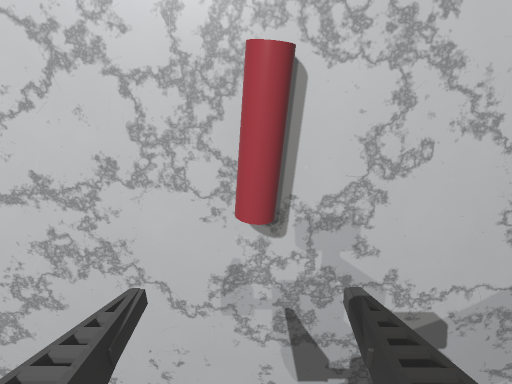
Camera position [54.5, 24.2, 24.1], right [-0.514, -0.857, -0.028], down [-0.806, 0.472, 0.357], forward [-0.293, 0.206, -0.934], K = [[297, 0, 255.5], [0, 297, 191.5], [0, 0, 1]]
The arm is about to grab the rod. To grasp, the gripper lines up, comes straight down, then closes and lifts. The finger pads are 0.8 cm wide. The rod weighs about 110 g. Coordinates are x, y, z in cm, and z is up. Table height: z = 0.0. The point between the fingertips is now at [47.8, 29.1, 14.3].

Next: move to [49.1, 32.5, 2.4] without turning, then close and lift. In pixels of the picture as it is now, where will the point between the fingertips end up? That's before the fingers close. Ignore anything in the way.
[208, 198]

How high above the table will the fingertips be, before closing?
2.4 cm

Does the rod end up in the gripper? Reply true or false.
false
